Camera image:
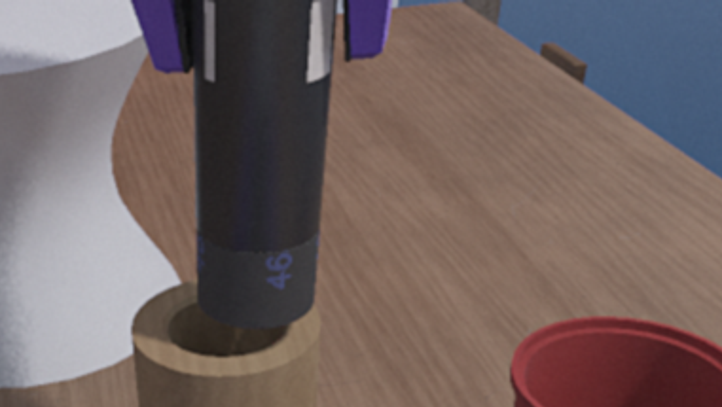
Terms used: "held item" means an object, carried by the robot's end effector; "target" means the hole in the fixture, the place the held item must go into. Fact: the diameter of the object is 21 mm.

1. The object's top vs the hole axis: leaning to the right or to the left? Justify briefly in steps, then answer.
Bottom at (255, 298)
30 mm back along its center line: (260, 132)
If it were straight, that would be at (255, 131)
The difference has a component of 5.3 px to the right
At about 6.35 px/mm, that's 5.3 / 6.35 = 0.8 mm
Its top leans asin(0.8 / 30) = 2° that way, so its bottom points to the left
Final answer: Right

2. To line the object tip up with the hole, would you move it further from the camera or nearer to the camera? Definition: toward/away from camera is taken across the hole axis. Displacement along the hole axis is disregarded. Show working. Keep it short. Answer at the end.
Bottom at (255, 298), hole at (225, 322)
Gap along the axis ≈ 6.7 mm
Pushed straight in, it lands at (255, 331)
Its miss has a component of 9.5 px nearer to the camera
Scale that way ≈ 2.86 px/mm
Offset = 9.5 / 2.86 = 3.3 mm
Final answer: Further

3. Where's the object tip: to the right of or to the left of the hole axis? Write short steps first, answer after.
Bottom at (255, 298), hole at (225, 322)
Gap along the axis ≈ 6.7 mm
Pushed straight in, it lands at (255, 331)
Its miss has a component of 30.3 px to the right
Scale that way ≈ 5.41 px/mm
Offset = 30.3 / 5.41 = 5.6 mm
Final answer: Right

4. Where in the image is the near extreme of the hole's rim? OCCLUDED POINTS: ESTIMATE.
(224, 354)

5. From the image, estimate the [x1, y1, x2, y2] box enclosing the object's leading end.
[197, 269, 314, 330]

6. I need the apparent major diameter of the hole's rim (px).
117 px

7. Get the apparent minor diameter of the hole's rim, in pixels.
61 px

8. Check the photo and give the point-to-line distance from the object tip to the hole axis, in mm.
6.5 mm
